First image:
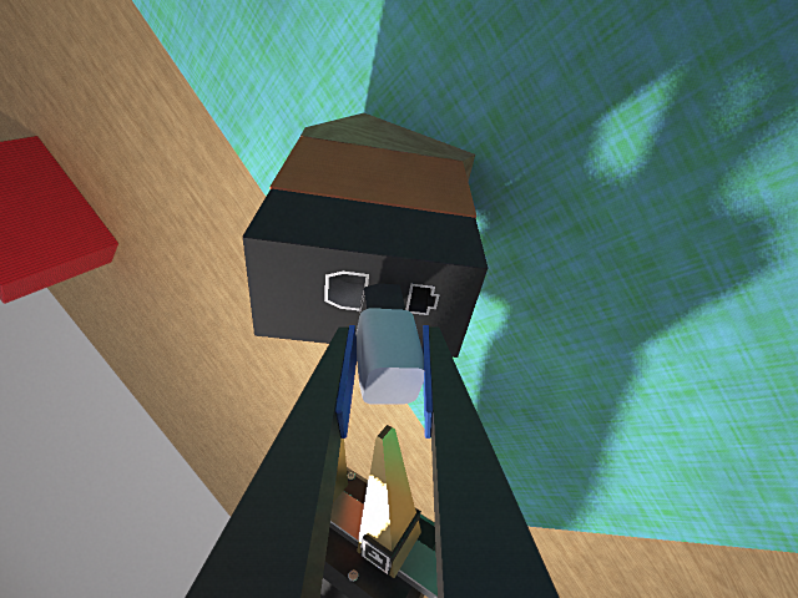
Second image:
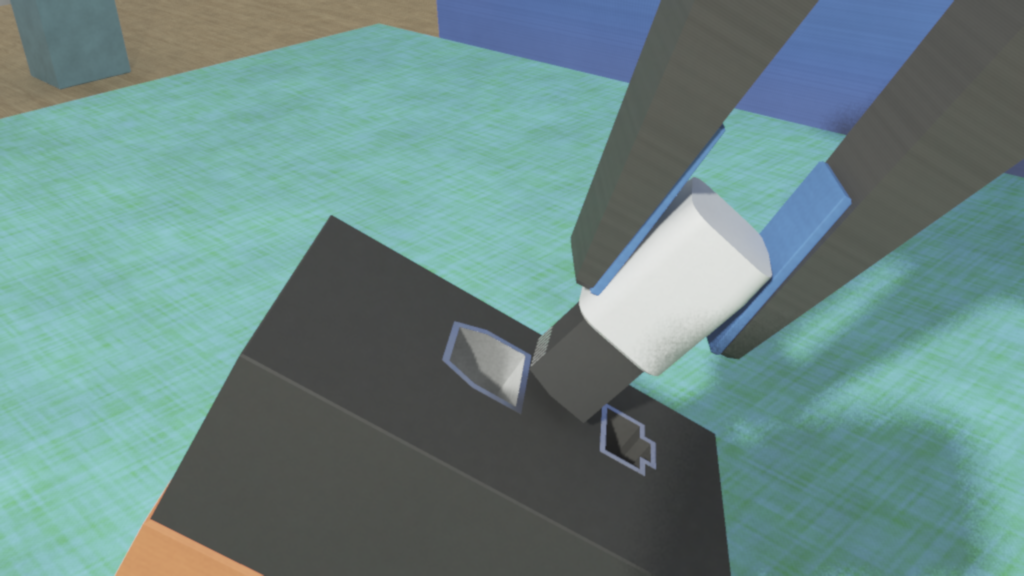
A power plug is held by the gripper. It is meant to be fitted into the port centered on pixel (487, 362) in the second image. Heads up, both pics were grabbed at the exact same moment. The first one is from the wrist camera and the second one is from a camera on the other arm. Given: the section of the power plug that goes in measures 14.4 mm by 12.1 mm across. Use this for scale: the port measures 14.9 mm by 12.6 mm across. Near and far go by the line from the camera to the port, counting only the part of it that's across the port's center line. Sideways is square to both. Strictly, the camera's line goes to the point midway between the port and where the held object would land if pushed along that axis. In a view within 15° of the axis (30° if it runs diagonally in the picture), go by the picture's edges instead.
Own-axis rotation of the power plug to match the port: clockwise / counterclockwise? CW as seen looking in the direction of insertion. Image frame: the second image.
counterclockwise
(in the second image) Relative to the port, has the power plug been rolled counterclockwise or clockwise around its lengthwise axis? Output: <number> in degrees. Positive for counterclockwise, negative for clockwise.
-4
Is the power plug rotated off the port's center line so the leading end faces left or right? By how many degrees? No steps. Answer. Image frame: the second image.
10 degrees left
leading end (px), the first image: (378, 299)
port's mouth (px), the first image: (346, 290)
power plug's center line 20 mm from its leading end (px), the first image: (385, 340)
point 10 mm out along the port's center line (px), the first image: (342, 309)
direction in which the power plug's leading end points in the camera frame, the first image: [-0.17, -0.65, 0.74]
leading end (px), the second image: (560, 377)
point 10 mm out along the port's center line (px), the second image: (518, 318)
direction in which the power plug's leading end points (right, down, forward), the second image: [-0.65, 0.63, 0.43]
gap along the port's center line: 4 mm
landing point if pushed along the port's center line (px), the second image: (548, 392)
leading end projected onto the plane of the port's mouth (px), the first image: (379, 292)
